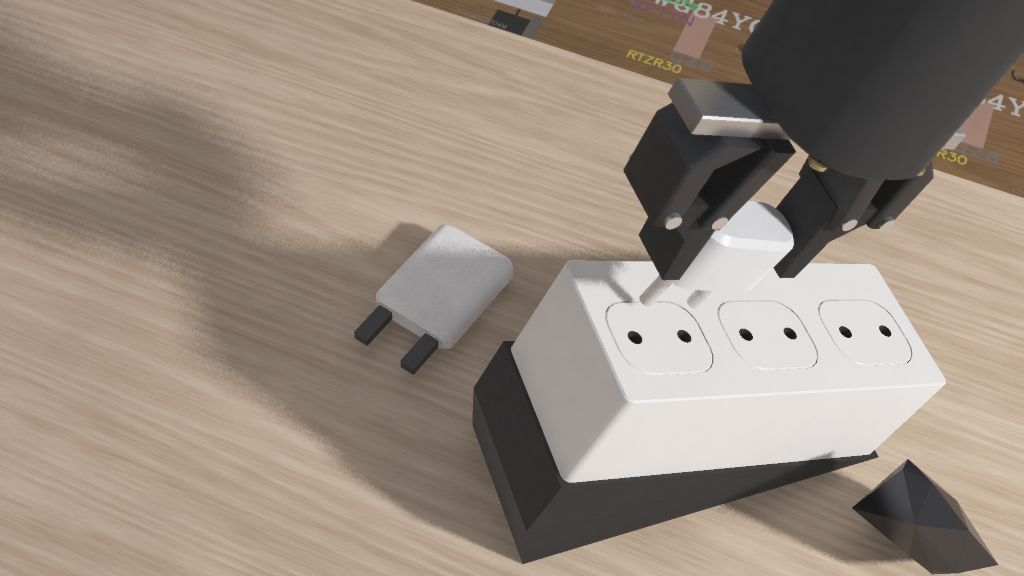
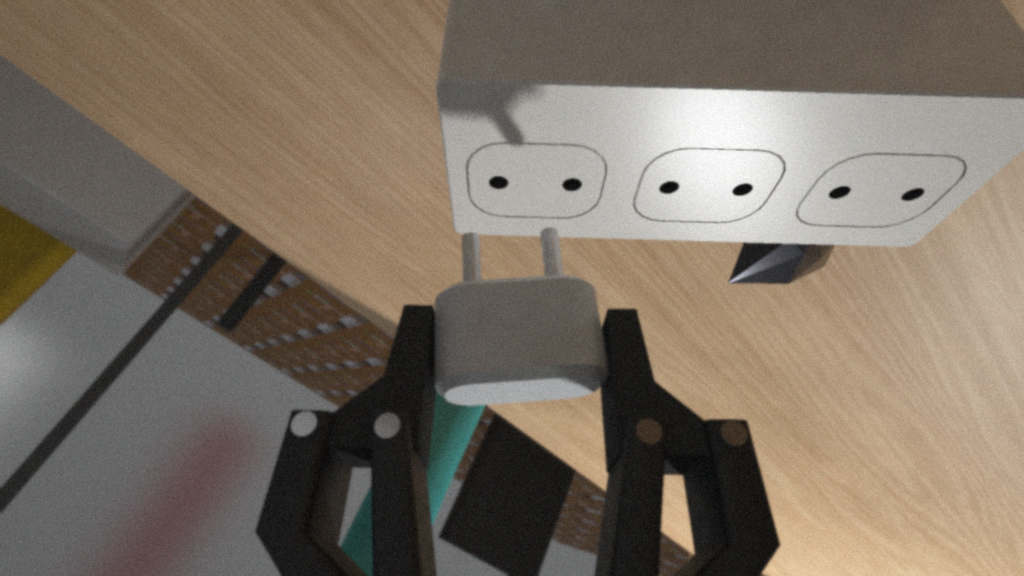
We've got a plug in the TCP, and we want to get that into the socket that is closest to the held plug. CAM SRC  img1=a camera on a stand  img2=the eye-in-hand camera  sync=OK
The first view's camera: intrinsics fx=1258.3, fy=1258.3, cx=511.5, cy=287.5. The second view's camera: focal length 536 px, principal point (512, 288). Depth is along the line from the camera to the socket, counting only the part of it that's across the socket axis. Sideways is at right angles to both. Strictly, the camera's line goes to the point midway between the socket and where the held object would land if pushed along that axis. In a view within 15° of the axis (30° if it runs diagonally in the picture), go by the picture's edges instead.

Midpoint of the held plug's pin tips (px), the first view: (668, 302)
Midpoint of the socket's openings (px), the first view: (659, 336)
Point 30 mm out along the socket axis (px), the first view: (707, 275)
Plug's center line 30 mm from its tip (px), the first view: (728, 240)
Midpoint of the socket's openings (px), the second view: (535, 183)
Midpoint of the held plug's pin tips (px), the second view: (509, 233)
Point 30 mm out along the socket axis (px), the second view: (535, 282)
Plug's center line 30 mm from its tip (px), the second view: (519, 348)
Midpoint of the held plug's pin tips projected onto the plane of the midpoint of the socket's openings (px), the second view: (511, 181)
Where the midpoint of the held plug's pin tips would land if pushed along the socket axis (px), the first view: (643, 336)

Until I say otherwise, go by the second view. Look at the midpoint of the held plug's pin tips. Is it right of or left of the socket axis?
Left

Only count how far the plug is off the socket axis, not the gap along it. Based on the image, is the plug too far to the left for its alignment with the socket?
Yes

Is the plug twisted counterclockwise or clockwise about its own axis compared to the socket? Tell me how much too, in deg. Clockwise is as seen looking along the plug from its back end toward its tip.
Counterclockwise, 1°

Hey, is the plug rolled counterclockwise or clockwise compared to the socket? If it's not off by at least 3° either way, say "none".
none

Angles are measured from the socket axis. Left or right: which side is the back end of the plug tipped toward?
Right

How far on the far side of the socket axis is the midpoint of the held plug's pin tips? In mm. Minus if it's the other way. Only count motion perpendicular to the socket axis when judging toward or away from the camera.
-1

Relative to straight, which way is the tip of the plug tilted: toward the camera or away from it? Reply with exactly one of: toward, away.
toward

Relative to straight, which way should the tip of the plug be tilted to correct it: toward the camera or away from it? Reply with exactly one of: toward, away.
away
